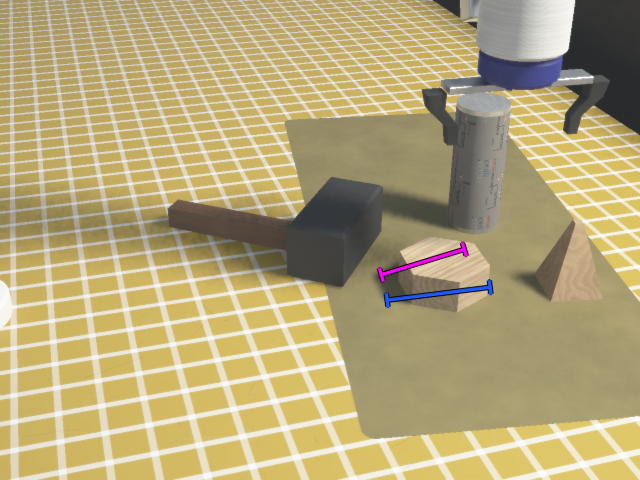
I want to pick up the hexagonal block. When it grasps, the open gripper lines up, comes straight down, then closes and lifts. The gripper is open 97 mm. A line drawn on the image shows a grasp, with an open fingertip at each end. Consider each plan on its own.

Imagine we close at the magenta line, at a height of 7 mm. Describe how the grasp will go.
It slips out as the fingers close.

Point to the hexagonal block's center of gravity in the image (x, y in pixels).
(443, 273)

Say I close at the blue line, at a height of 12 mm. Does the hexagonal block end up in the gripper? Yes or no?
No
